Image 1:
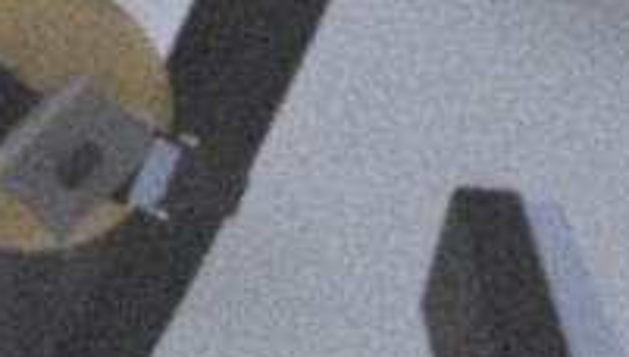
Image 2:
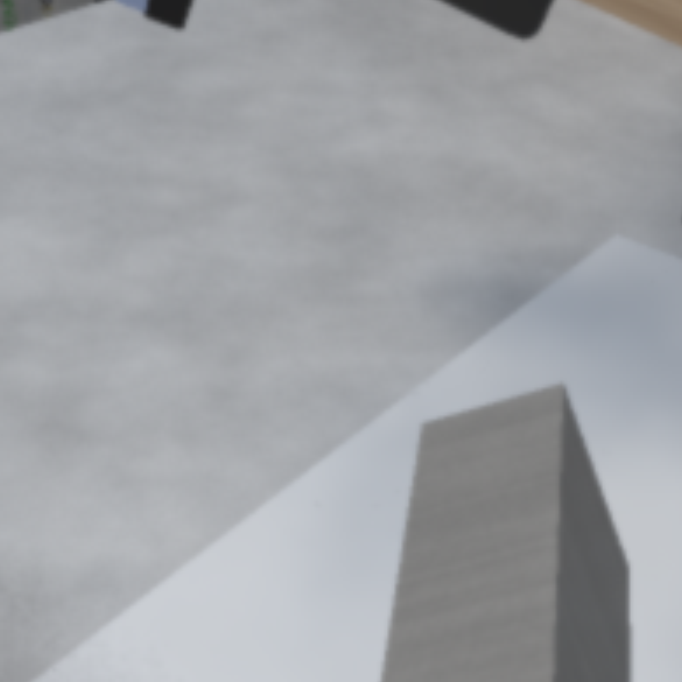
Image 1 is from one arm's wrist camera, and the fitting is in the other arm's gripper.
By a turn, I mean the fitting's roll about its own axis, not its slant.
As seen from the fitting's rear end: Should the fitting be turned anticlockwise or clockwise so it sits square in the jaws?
Clockwise
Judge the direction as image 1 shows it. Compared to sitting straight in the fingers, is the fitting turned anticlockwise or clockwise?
Clockwise
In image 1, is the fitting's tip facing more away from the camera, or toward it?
Toward
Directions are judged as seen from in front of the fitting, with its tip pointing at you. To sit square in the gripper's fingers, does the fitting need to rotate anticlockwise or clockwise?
Anticlockwise
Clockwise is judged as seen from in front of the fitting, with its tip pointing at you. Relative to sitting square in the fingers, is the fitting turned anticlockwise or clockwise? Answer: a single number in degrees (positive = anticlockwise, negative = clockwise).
-22
